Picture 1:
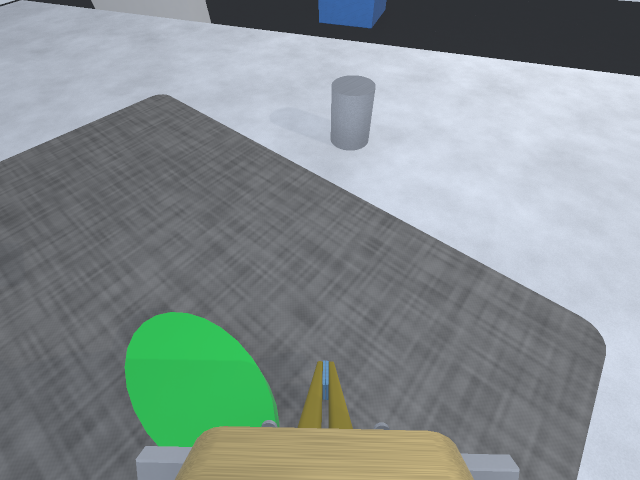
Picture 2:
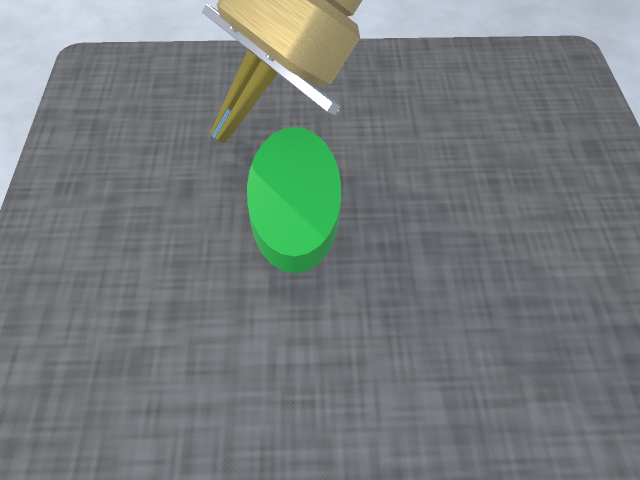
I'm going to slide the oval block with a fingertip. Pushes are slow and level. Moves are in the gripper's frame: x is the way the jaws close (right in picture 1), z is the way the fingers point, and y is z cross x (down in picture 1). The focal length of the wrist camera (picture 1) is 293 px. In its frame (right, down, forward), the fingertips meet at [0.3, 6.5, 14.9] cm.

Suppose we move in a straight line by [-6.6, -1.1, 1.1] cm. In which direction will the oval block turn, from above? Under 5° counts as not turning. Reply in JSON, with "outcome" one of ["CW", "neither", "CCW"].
{"outcome": "CCW"}

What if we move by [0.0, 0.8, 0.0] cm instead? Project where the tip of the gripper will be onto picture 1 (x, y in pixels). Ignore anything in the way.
[325, 381]

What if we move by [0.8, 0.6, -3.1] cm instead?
[344, 426]

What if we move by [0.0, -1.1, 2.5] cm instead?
[325, 325]
